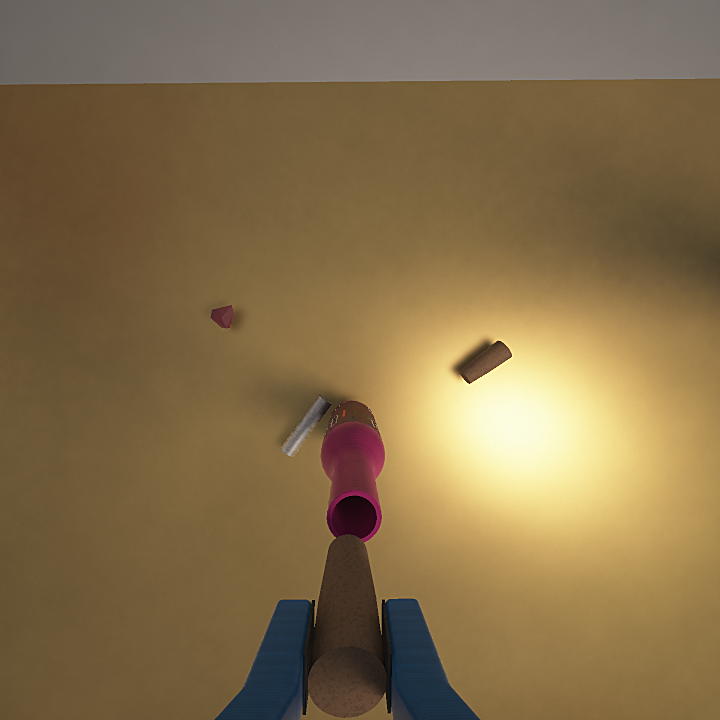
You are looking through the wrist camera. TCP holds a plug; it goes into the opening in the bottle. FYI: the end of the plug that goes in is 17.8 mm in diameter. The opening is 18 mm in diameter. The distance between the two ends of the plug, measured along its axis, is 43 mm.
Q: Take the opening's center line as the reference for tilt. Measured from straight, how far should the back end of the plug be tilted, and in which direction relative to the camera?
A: 4°, toward the camera
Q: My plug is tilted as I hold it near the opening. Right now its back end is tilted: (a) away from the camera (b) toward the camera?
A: a
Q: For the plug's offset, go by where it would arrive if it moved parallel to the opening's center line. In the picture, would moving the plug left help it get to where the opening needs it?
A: No
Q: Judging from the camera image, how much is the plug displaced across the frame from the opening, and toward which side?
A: 2.7 mm toward the left
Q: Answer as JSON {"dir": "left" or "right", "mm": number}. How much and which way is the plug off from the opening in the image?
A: {"dir": "left", "mm": 2.7}
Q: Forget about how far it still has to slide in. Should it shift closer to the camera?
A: Yes
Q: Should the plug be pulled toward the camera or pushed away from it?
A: pulled
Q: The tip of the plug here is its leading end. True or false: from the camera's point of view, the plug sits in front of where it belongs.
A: False
